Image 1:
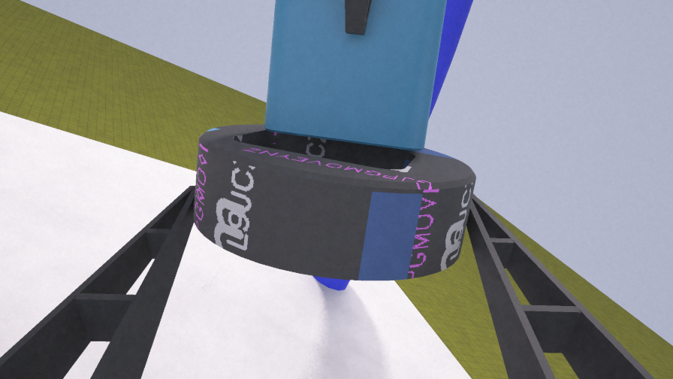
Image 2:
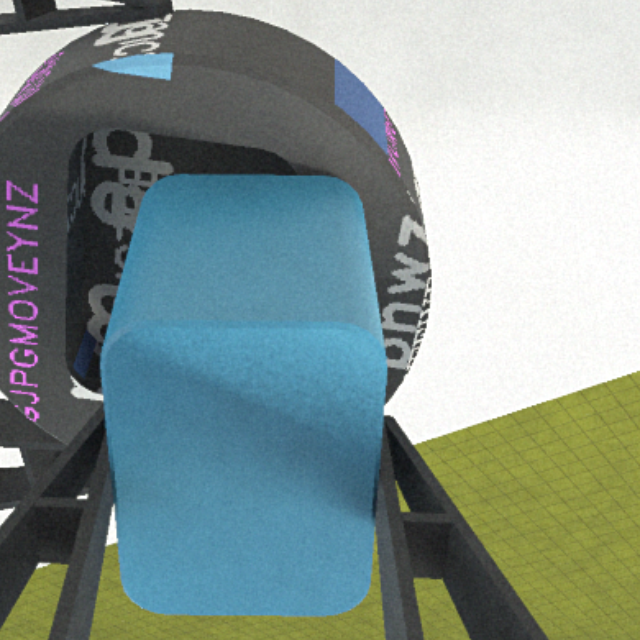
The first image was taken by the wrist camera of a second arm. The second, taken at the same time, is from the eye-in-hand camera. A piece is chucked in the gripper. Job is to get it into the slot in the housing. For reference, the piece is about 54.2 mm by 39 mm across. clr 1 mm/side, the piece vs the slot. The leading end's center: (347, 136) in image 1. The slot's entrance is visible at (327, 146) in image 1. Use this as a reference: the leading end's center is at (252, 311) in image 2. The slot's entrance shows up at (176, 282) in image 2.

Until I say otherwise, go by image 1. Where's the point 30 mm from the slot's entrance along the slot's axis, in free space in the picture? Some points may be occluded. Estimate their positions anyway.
(340, 54)
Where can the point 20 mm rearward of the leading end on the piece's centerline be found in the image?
(354, 80)
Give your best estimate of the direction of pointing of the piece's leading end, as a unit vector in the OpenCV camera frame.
[-0.12, 0.97, 0.20]
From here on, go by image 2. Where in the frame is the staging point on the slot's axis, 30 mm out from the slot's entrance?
(154, 372)
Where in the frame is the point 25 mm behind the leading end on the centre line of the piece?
(249, 385)
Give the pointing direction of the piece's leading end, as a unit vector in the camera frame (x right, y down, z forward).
[0.00, -0.56, 0.83]
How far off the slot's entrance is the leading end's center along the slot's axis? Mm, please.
2.5 mm
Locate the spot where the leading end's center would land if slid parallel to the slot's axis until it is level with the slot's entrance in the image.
(253, 304)
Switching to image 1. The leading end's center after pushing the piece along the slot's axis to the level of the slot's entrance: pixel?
(346, 143)
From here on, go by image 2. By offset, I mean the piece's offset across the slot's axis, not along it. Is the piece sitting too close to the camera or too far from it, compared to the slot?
Too far
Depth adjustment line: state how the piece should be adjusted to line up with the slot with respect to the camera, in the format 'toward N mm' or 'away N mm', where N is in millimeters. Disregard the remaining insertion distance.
toward 1.8 mm
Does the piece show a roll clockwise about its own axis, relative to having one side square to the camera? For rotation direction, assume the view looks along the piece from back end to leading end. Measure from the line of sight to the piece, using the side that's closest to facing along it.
No
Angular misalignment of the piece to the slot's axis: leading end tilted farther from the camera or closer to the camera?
Farther
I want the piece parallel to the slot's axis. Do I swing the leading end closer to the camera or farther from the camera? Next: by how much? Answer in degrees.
2° closer
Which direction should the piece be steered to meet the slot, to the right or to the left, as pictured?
It should be steered to the left.
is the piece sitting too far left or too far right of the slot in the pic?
too far right
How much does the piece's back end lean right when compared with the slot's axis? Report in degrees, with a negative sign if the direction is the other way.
2
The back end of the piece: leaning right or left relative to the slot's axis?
Right
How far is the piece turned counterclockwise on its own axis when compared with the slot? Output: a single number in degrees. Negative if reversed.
7
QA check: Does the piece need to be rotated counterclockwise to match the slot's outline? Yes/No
No
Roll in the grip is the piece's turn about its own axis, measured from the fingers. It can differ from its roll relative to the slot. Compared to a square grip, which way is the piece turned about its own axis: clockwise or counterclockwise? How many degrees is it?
2° counterclockwise
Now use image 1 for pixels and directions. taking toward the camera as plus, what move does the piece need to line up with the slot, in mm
+13.5 mm
